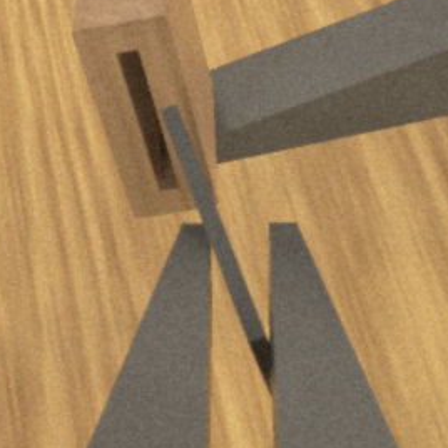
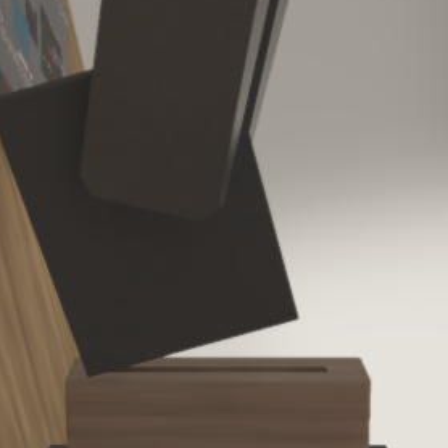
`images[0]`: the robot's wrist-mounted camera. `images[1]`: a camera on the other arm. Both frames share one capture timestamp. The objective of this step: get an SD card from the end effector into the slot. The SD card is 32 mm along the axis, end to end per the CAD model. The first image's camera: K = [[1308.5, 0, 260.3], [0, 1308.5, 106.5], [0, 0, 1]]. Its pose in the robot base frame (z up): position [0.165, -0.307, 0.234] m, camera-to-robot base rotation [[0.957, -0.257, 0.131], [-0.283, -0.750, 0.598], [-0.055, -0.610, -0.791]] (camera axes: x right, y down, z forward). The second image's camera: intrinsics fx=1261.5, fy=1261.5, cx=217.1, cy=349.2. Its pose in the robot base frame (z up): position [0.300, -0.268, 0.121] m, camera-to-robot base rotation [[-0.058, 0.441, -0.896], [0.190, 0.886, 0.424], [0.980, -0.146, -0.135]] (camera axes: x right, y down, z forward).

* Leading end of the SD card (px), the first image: (187, 154)
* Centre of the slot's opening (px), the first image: (149, 124)
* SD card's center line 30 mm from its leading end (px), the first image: (267, 363)
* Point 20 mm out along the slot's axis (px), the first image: (148, 240)
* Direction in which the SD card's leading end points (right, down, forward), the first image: [-0.34, -0.78, 0.53]
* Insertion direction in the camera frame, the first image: [-0.06, -0.67, 0.74]
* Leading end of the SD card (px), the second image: (192, 345)
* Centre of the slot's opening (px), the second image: (218, 369)
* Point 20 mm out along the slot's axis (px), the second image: (218, 193)
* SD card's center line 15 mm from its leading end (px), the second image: (153, 222)
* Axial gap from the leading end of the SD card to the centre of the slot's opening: 0.0039 m
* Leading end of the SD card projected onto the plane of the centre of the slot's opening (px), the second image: (193, 379)
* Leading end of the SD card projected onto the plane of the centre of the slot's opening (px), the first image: (186, 134)
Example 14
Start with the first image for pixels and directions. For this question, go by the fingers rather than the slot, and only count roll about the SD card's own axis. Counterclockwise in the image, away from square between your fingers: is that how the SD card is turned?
Yes
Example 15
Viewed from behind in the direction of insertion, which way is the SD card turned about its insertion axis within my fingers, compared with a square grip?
Anticlockwise
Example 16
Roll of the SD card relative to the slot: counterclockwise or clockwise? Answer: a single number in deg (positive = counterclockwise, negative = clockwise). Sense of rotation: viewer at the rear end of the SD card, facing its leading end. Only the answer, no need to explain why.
2
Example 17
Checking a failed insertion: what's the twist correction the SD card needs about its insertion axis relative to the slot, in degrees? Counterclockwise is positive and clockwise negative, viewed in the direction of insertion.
-2°
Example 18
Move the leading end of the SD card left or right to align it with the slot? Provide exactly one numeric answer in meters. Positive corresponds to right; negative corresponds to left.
-0.0048
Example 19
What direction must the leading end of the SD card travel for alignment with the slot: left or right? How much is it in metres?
Left, 0.0048 m
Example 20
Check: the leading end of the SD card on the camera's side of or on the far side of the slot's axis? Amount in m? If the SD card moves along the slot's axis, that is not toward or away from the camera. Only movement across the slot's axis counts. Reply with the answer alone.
Far side, 0.0018 m
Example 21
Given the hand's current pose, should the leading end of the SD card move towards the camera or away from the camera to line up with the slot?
Towards
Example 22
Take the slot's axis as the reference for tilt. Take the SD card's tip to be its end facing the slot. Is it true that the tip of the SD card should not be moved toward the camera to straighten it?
Yes
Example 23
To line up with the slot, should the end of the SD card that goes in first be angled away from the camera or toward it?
away
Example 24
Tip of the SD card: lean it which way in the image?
Right
